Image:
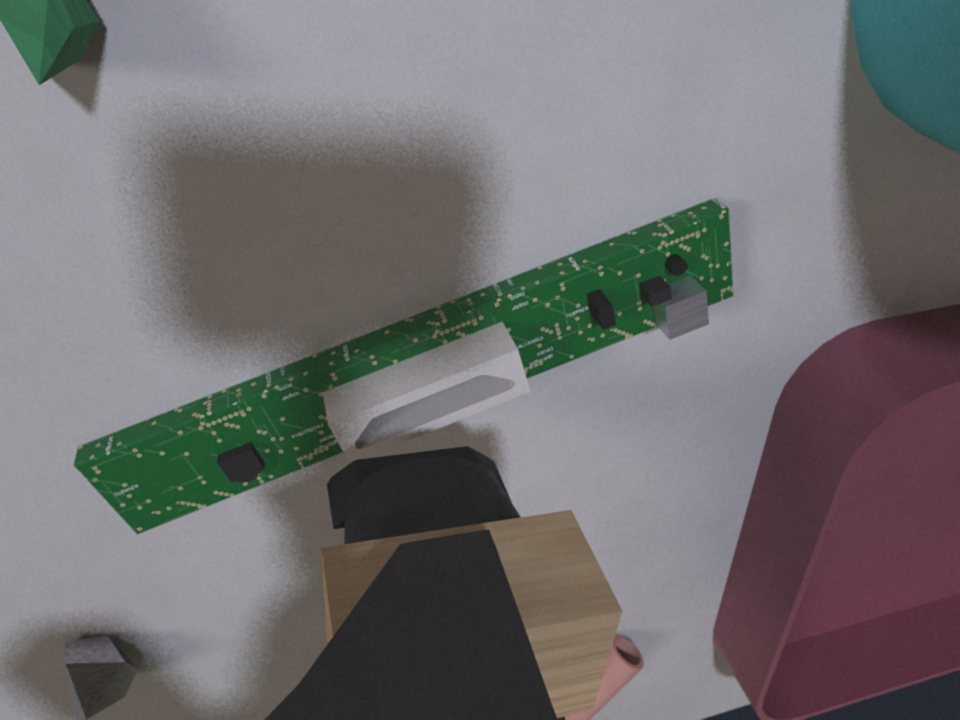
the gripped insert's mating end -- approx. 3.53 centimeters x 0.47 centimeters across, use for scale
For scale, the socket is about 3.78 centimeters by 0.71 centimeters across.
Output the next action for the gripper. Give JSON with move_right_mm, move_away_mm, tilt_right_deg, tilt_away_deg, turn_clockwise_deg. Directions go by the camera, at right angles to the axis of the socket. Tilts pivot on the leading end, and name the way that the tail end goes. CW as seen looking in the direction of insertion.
{"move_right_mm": 7.6, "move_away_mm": -1.7, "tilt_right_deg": 0, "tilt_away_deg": 0, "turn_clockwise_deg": -20}

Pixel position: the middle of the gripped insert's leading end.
(412, 460)

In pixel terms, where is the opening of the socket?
(432, 407)

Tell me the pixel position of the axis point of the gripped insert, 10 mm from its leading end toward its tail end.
(422, 494)

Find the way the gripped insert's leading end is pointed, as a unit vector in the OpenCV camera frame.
[-0.27, -0.56, 0.78]

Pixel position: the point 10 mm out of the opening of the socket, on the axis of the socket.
(443, 437)

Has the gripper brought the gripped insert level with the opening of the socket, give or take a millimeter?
no

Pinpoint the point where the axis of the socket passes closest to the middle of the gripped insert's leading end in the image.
(445, 443)
